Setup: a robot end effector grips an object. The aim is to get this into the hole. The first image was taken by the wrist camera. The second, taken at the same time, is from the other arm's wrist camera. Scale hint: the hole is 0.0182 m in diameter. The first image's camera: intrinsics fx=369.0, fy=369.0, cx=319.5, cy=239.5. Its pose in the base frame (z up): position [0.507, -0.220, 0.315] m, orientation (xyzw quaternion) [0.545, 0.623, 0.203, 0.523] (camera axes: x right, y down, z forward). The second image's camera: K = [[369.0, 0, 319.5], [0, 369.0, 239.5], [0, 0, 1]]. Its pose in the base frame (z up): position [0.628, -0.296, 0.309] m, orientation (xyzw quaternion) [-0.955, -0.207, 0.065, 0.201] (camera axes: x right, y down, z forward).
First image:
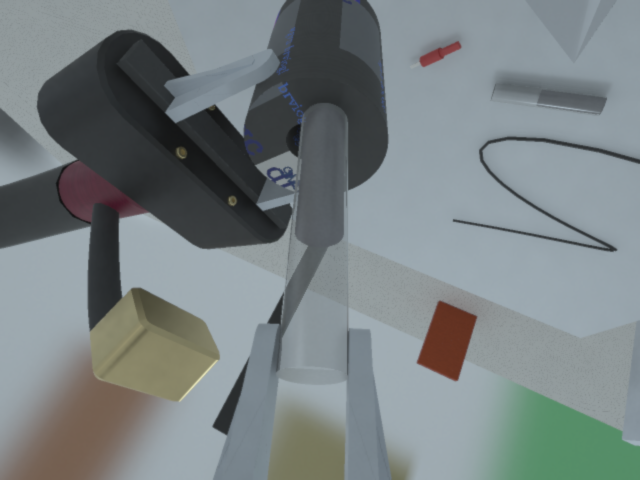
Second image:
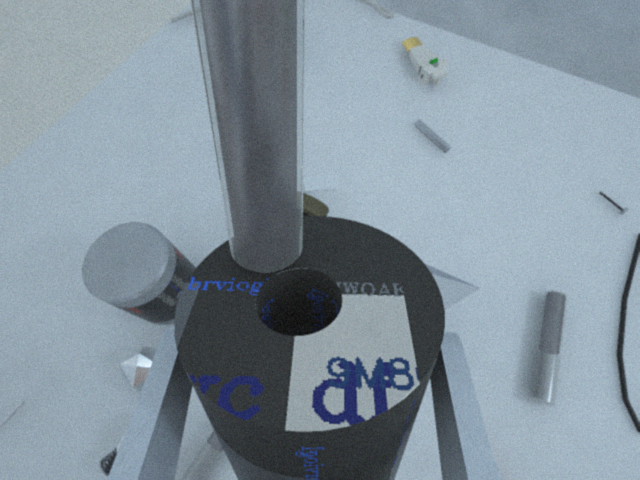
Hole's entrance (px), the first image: [309, 142]
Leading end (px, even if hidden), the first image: [324, 120]
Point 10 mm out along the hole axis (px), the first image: [307, 160]
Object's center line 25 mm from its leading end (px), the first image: [322, 172]
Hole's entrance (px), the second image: [299, 299]
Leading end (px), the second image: [267, 249]
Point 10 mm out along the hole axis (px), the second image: [296, 265]
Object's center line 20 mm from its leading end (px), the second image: [261, 172]
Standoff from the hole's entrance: 3.6 mm
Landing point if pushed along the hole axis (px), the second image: [268, 260]
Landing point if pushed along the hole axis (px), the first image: [325, 114]
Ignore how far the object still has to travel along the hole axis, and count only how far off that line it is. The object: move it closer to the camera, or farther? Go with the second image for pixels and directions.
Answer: Closer
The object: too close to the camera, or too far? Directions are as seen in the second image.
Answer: Too far
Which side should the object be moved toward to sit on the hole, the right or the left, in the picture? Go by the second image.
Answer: right
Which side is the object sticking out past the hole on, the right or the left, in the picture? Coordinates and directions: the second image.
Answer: left
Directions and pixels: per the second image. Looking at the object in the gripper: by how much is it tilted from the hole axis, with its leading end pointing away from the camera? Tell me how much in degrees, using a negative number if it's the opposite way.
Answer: 1
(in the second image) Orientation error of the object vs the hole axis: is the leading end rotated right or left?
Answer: Left
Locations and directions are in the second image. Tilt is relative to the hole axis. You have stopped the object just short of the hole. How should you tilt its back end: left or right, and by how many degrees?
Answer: Left, 3°
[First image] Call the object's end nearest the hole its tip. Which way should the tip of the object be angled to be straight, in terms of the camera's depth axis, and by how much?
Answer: Away from the camera, 3°
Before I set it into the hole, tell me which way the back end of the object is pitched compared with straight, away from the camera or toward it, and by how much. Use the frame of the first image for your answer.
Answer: Away from the camera by 3°
